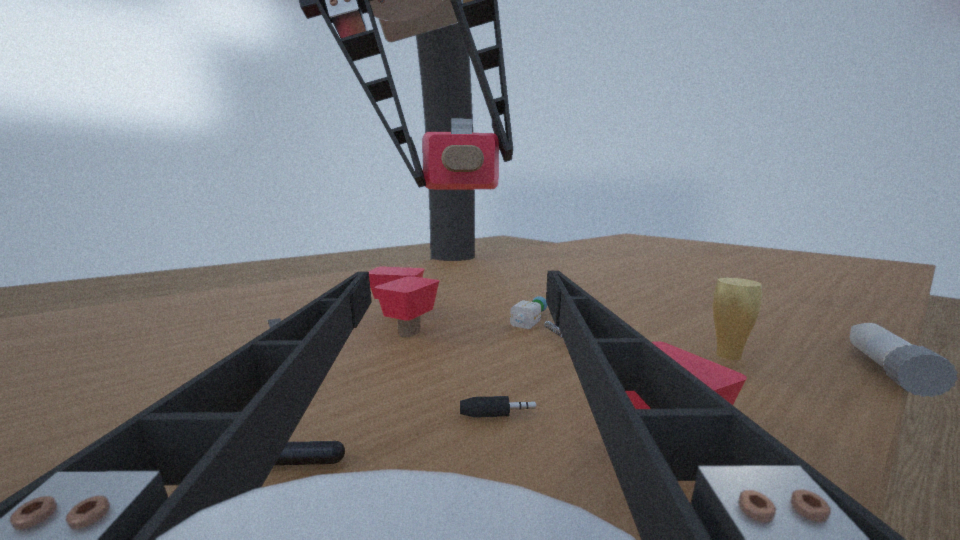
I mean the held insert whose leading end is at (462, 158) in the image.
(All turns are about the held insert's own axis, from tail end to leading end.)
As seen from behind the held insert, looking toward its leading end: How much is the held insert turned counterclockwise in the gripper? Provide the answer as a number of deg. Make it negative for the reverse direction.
17
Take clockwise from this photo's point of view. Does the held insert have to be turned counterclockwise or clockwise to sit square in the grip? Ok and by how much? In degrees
Counterclockwise, 17°
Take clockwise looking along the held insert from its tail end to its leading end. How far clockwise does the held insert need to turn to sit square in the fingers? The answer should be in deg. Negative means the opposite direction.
17
